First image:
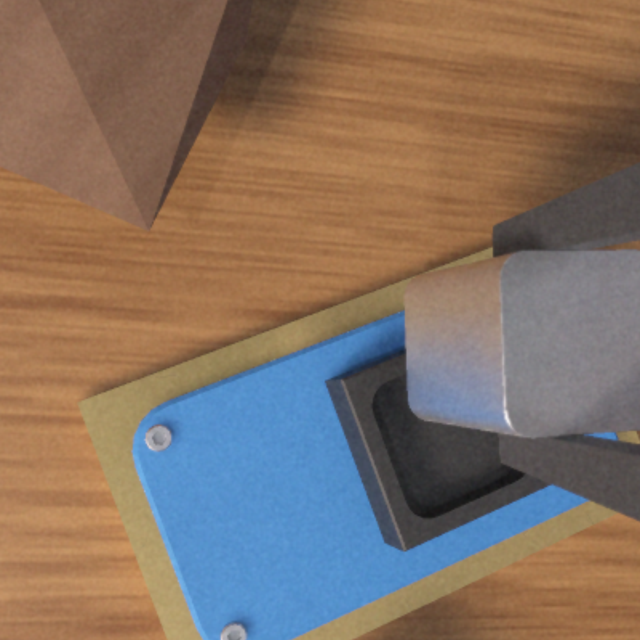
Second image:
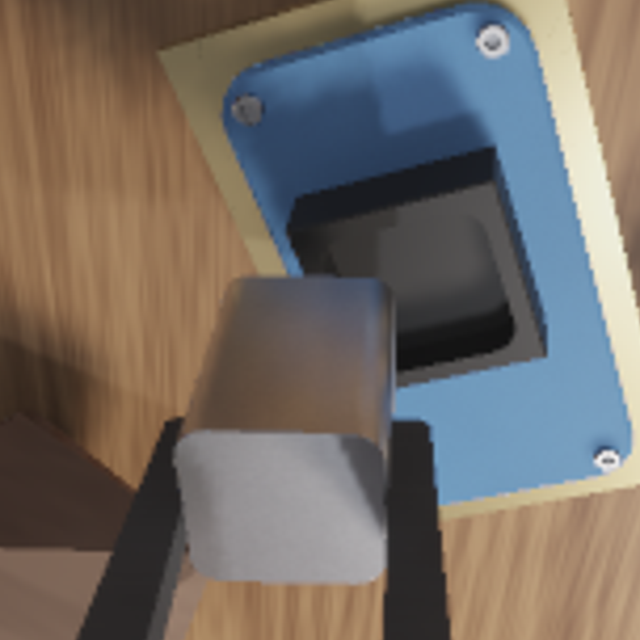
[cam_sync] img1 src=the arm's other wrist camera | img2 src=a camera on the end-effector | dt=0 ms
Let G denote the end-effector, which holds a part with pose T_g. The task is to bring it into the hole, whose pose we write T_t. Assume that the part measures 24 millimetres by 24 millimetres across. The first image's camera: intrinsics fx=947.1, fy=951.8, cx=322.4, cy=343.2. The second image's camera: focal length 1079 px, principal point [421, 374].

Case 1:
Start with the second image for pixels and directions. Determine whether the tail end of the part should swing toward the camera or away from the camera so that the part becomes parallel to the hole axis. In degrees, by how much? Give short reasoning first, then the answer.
If it were straight, the part would be seen about 36° from end-on
It's seen about 35° from end-on
Its tail end leans 36 - 35 = 1° toward the camera, so its leading end points away from the camera
Answer: 1° away
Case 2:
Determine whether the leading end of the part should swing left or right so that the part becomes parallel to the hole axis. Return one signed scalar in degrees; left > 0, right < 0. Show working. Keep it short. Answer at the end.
Leading end at [312, 347]
30 mm back along its center line: [288, 485]
If it were straight, that would be at [277, 489]
The difference has a component of 10.4 px right
At about 8.23 px/mm, that's 10.4 / 8.23 = 1.3 mm
Its tail end leans asin(1.3 / 30) = 2° that way, so its leading end points left
Answer: -2
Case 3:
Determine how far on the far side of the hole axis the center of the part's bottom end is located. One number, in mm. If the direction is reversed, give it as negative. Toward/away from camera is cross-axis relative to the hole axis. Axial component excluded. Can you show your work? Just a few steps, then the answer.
The second image: leading end at [312, 347], hole at [420, 297]
The first image: leading end at [473, 345], hole at [453, 432]
Let g be the gap along the axis, d the offset away from the second image's camera, and s the offset to the right in the second image
s ≈ -14.4 mm
In the second image it looks 9.0 mm out along the axis: 0.54 g + 0.84 d + 0.07 s = 9.0
In the first image it looks 2.4 mm out along the axis: 0.38 g - 0.92 d - 0.03 s = 2.4
Solving: g = 13.3 mm, d = 3.4 mm
Answer: 3.4
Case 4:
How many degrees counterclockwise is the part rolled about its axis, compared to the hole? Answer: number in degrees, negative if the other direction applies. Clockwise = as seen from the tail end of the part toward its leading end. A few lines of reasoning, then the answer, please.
Across its leading end, its midline runs from [229, 346] to [395, 349]
Matched to the hole, that would run from [236, 367] to [391, 327]
So it's rolled about 18° clockwise
Answer: -18
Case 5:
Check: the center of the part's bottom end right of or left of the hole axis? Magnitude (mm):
14.4 mm left
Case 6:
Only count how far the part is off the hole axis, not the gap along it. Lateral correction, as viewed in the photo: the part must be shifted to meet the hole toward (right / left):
Right
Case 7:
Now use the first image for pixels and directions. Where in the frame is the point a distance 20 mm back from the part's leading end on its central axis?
[531, 343]
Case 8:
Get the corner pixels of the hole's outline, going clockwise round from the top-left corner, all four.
[364, 390], [490, 340], [538, 471], [415, 527]
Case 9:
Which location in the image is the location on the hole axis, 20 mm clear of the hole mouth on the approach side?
[501, 435]
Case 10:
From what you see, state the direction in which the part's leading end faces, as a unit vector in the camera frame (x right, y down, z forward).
[-0.27, 0.02, 0.96]
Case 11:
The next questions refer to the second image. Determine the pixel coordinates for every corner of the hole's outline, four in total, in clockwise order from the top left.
[313, 246], [478, 205], [522, 346], [368, 379]
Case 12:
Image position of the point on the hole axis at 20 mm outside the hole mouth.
[411, 375]
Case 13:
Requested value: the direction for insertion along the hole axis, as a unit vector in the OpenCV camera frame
[0.06, -0.60, 0.80]
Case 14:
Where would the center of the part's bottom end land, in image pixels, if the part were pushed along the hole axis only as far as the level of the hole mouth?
[325, 298]
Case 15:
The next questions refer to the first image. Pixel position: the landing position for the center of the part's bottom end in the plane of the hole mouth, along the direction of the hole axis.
[443, 349]
